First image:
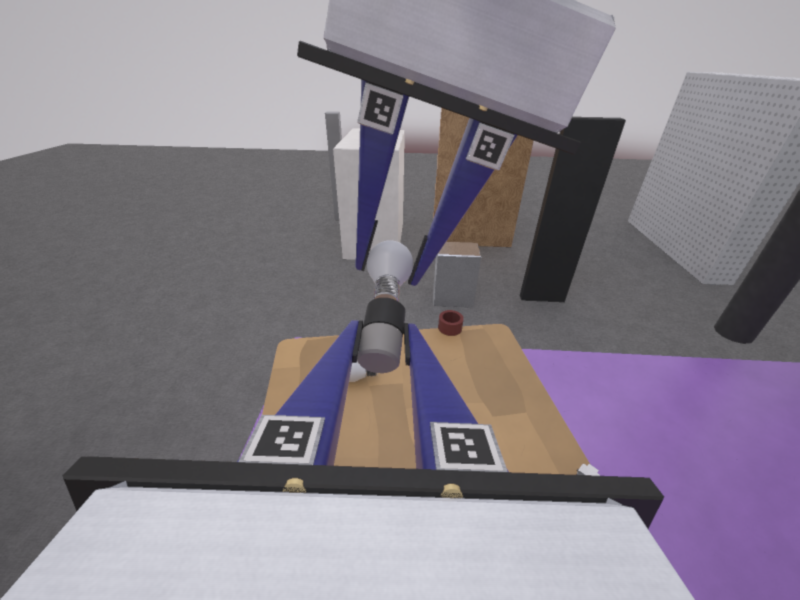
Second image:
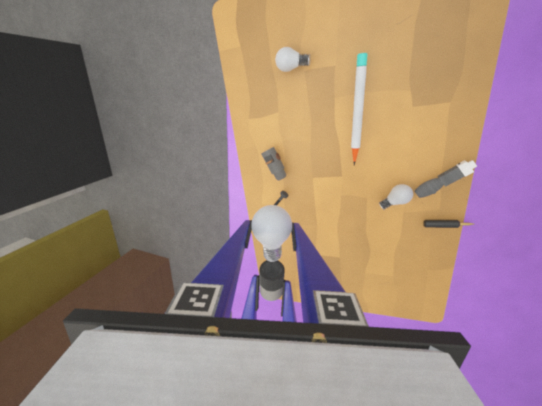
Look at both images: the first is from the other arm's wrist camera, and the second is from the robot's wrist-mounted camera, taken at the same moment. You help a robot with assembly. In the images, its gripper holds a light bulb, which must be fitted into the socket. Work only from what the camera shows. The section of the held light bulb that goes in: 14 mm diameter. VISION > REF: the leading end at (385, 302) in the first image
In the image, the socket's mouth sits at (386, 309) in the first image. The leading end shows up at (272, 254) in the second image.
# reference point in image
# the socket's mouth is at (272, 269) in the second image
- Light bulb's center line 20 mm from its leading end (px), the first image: (388, 276)
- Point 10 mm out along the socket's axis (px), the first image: (388, 295)
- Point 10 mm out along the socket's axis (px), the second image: (272, 261)
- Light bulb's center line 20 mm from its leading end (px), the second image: (272, 236)
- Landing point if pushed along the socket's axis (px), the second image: (272, 262)
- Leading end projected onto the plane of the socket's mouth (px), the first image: (383, 316)
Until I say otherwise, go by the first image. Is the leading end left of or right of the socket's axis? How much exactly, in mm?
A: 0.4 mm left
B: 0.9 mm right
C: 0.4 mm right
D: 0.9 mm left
D
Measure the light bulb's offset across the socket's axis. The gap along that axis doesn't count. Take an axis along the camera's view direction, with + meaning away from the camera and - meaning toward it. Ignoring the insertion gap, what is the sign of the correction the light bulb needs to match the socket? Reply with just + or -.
-
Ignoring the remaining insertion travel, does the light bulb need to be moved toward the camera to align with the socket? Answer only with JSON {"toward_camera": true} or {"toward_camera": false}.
{"toward_camera": true}
